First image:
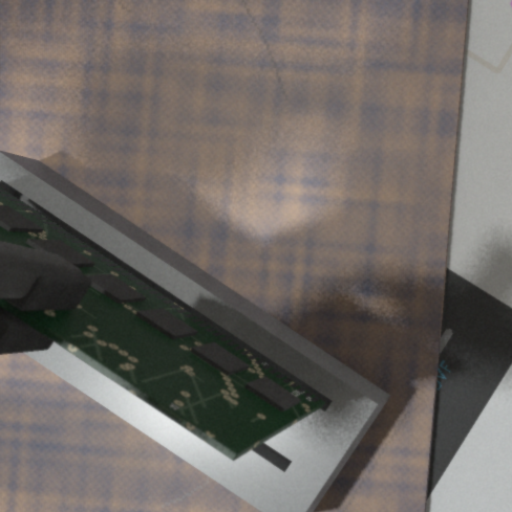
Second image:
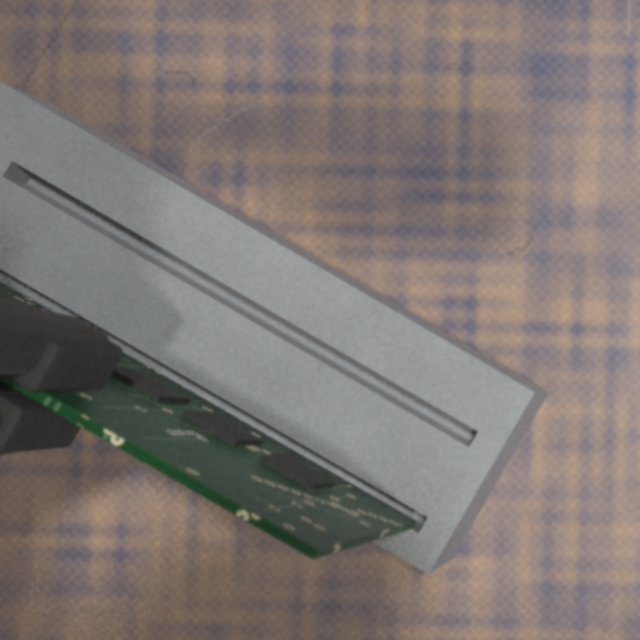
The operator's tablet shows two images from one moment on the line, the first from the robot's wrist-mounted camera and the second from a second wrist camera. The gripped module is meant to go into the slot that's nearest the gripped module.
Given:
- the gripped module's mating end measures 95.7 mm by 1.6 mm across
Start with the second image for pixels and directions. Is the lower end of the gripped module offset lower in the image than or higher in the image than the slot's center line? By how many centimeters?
lower, 0.02 cm

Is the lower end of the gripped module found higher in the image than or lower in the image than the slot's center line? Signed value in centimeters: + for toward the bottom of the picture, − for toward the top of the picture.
0.02

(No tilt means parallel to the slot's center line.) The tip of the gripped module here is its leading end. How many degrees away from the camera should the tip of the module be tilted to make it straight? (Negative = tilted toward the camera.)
-2°

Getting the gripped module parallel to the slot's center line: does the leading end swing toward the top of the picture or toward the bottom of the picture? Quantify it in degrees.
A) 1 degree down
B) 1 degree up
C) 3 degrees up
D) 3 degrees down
C

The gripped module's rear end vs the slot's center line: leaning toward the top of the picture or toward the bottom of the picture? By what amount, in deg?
up, 3 degrees

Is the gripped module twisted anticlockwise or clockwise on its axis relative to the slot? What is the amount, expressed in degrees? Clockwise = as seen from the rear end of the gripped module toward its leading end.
0 degrees

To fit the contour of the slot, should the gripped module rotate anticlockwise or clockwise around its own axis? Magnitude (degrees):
0 degrees

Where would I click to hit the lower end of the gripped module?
[181, 390]

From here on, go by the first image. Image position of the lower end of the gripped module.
[158, 295]

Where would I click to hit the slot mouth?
[163, 295]

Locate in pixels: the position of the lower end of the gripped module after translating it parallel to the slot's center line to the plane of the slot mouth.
[163, 295]

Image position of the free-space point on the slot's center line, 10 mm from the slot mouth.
[139, 296]

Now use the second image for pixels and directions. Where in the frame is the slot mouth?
[189, 389]

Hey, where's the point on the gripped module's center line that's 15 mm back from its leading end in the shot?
[132, 385]

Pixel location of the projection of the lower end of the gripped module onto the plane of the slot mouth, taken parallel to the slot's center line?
[189, 390]

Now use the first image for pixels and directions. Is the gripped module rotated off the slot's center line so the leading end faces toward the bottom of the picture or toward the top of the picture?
up

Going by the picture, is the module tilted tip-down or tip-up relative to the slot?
tip-up

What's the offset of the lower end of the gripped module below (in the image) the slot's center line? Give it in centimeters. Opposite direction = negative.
-0.02
